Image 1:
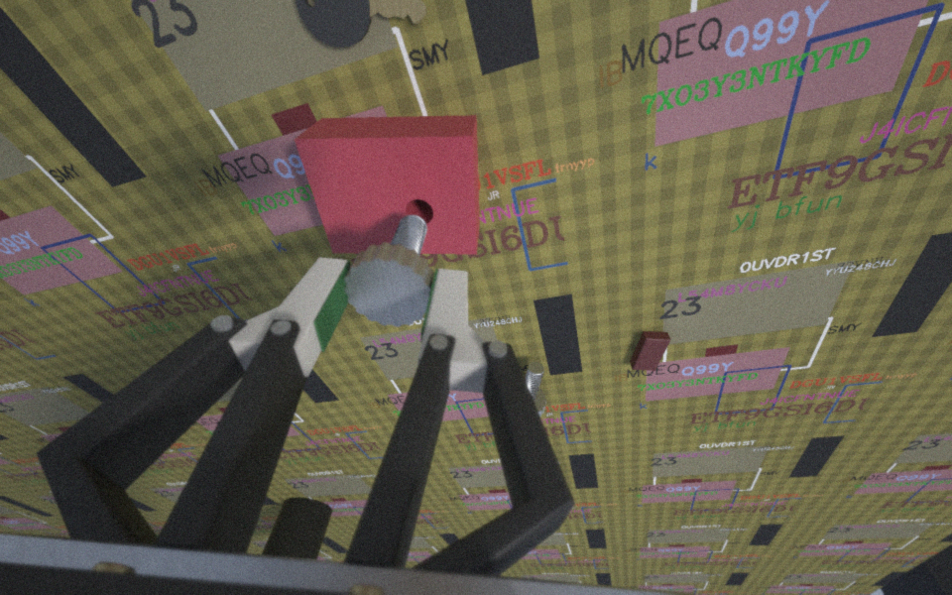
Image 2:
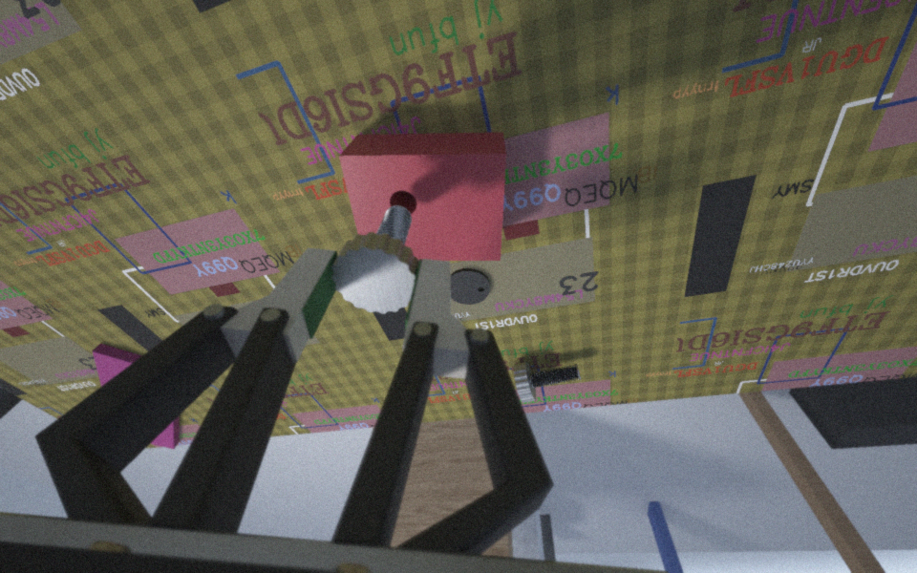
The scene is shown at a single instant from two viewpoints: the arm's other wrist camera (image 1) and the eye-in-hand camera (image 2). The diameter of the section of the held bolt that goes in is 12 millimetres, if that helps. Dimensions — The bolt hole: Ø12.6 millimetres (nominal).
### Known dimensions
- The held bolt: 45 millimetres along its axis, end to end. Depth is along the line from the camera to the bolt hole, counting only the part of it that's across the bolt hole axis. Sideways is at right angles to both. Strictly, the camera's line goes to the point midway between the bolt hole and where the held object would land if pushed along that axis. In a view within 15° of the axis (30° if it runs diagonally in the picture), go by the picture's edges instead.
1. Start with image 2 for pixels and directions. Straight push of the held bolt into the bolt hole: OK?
Yes. It's lined up and straight, so slide it straight in.
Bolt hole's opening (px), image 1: (419, 212)
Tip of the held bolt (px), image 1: (413, 226)
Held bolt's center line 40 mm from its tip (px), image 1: (391, 286)
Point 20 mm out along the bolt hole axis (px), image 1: (410, 236)
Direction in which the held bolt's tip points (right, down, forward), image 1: [0.06, -0.64, 0.76]
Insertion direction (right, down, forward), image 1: [0.06, -0.65, 0.76]
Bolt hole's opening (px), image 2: (403, 203)
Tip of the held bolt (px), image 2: (398, 217)
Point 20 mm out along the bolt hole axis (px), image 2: (394, 225)
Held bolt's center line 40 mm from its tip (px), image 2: (377, 274)
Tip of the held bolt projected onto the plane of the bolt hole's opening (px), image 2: (403, 203)
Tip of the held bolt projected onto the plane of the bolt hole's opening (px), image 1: (418, 212)
